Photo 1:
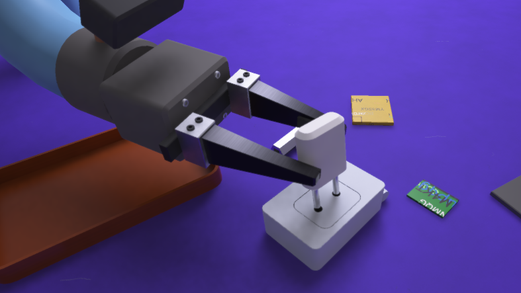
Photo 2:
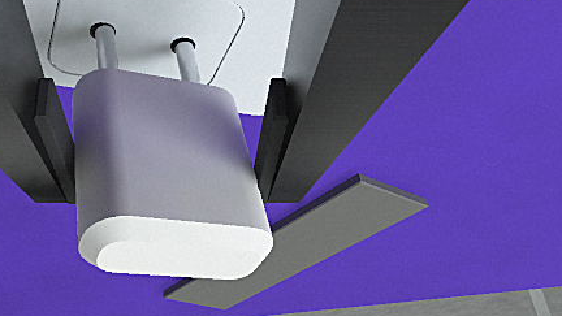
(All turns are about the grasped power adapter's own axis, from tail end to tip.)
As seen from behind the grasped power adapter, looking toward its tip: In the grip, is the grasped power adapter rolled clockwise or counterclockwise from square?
Clockwise
